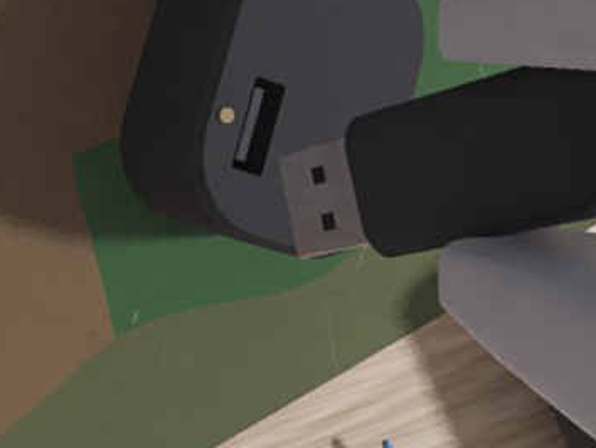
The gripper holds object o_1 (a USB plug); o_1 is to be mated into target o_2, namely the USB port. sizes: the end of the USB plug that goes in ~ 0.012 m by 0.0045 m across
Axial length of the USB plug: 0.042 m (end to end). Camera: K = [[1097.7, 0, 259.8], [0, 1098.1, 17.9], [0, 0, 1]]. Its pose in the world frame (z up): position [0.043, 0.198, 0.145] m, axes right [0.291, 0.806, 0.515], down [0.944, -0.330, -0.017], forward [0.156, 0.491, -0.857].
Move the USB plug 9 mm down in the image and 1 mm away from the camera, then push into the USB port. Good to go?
No. That move goes the wrong way. Swing the USB plug's rear end 19 degrees down in the image and 14 degrees towards the camera, pivoting on its tip. Turn it 20 degrees clockwise, as seen from its rear end. Move the USB plug 9 mm up in the image and 1 mm away from the camera. Then push it straight in.
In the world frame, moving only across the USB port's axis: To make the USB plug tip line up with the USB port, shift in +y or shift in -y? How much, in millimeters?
+y, 5 mm
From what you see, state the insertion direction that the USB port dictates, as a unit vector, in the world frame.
[0.00, 0.00, -1.00]
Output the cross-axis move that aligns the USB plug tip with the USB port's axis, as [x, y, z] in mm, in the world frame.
[-6.8, 5.4, 0.0]
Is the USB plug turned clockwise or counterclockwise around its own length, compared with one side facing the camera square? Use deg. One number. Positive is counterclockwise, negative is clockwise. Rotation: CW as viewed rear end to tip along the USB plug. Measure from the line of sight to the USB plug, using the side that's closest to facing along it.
-3
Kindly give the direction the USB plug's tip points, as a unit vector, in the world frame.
[0.17, -0.36, -0.92]
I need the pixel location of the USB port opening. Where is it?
[258, 126]
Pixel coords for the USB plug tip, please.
[298, 205]
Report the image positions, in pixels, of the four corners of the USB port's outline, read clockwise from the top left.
[256, 75], [286, 86], [261, 177], [230, 167]
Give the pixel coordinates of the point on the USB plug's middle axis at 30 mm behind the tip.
[520, 150]
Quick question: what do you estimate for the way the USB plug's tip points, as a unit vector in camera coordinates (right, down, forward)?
[-0.72, 0.29, 0.63]
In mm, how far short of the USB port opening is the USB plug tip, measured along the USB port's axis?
14 mm
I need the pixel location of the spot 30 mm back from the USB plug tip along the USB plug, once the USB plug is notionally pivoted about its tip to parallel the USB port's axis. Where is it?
[473, 246]
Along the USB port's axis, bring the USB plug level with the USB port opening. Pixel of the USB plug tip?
[240, 191]
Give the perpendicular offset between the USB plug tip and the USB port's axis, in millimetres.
9 mm
